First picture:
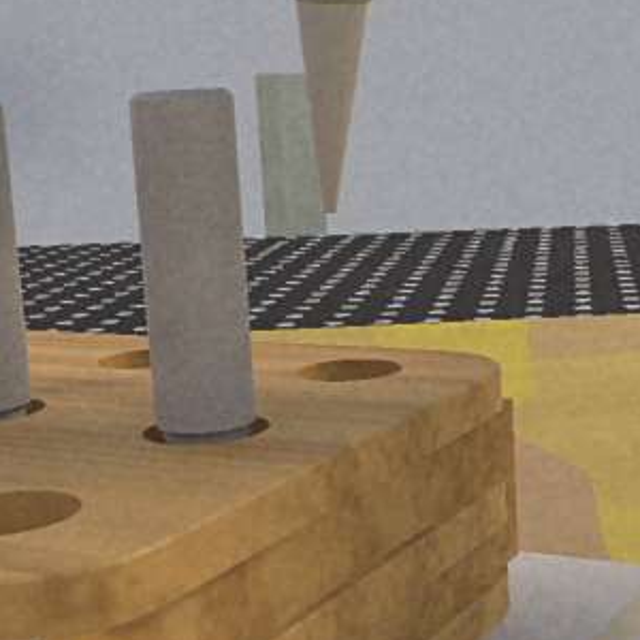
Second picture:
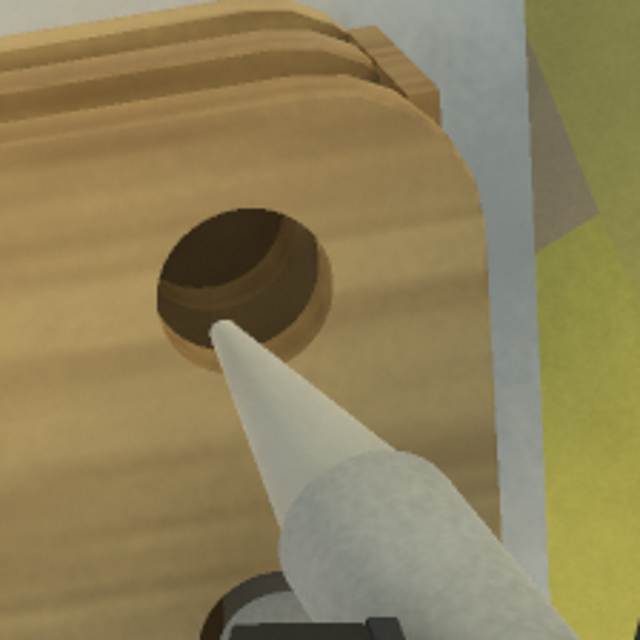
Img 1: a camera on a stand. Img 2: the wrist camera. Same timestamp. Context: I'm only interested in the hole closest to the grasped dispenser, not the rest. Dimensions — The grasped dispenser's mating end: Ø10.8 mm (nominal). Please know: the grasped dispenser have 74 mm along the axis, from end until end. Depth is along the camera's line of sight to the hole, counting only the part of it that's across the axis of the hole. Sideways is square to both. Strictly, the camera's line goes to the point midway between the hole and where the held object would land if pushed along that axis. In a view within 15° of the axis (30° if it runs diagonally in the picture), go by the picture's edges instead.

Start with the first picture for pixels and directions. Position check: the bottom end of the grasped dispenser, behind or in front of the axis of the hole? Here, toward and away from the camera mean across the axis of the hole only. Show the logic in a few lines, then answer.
The first picture: tip at (329, 211), hole at (348, 369)
The second picture: tip at (222, 331), hole at (245, 293)
Let g be the gap along the axis, d the offset away from the first picture's camera, and s the offset to the right in the first picture
s ≈ -1.5 mm
In the first picture it looks 24.2 mm out along the axis: 0.98 g + 0.2 d = 24.2
In the second picture it looks 2.0 mm out along the axis: 0.39 g - 0.91 d - 0.17 s = 2.0
Solving: g = 23.1 mm, d = 8.0 mm
Answer: behind
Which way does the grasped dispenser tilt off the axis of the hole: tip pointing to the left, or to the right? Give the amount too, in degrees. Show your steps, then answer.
Tip at (329, 211)
30 mm back along its center line: (332, 10)
If it were straight, that would be at (317, 10)
The difference has a component of 14.0 px to the right
At about 6.8 px/mm, that's 14.0 / 6.8 = 2.1 mm
Its back end leans asin(2.1 / 30) = 4° that way, so its tip points to the left
Answer: left, 4°
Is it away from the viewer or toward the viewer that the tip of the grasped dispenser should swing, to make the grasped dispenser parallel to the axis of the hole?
toward
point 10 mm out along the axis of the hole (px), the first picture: (345, 304)
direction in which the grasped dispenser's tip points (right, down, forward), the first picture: [-0.03, 0.95, 0.33]
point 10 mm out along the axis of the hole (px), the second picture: (265, 333)
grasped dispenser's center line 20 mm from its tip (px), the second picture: (306, 447)
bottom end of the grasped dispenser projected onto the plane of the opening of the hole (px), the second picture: (179, 238)
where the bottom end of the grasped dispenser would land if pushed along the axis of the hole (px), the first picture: (338, 360)
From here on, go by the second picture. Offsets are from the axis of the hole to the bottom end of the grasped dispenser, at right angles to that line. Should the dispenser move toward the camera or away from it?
away
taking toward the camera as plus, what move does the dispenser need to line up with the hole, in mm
-7.6 mm
